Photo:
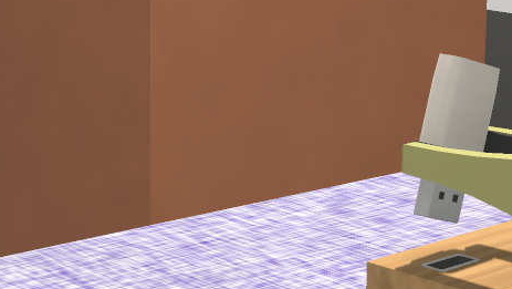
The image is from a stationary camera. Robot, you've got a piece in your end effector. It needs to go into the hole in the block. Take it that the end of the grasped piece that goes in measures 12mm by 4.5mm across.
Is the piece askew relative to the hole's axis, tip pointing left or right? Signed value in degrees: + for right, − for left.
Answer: -10.4
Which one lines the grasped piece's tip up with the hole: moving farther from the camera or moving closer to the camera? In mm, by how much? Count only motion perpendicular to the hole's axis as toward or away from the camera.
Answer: Closer, 5.7 mm
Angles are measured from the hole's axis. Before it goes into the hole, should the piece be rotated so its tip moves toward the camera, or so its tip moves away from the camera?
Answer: It should be rotated so its tip moves away from the camera.
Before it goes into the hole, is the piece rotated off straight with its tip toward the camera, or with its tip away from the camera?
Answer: It's rotated with its tip toward the camera.
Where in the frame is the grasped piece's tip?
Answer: [435, 218]
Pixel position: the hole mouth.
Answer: [450, 262]
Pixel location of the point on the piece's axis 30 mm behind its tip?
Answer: [462, 94]
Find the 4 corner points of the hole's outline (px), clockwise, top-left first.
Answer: [425, 265], [459, 255], [475, 259], [441, 269]
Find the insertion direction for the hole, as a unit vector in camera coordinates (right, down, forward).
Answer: [0.01, 0.98, 0.17]
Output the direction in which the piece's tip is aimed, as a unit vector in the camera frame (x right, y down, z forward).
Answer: [-0.22, 0.98, -0.02]
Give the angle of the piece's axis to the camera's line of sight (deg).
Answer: 88.4 degrees
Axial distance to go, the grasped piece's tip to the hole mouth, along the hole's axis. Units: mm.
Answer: 8.8 mm
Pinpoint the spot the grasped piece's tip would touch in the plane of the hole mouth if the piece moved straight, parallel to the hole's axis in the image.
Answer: [434, 254]
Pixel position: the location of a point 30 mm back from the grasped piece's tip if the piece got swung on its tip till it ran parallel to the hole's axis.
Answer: [439, 93]
